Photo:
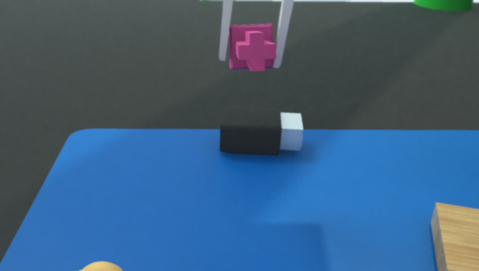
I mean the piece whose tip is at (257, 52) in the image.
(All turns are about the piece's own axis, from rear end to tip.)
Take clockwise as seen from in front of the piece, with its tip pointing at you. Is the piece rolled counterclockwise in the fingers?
yes
